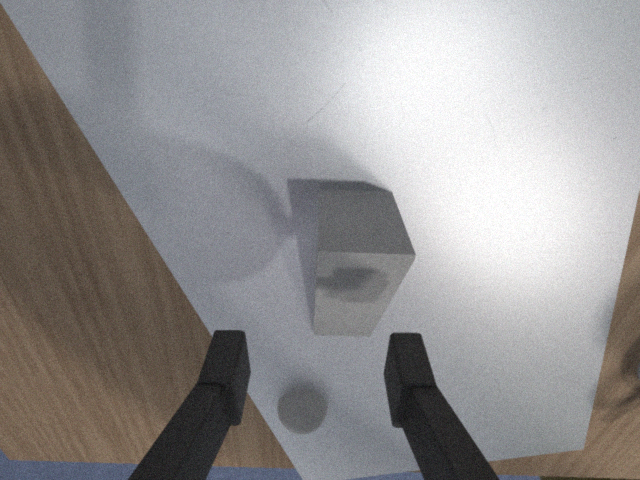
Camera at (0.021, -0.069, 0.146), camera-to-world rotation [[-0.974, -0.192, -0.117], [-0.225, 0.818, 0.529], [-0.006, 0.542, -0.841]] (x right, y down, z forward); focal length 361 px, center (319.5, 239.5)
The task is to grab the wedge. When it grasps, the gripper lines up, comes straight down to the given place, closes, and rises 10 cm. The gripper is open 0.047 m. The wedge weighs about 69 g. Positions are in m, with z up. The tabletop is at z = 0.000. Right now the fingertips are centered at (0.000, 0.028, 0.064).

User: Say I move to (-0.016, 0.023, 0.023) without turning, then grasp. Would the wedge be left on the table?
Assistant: No.

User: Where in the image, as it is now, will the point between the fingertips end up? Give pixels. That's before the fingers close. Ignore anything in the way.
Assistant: (358, 276)

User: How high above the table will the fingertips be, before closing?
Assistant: 0.023 m
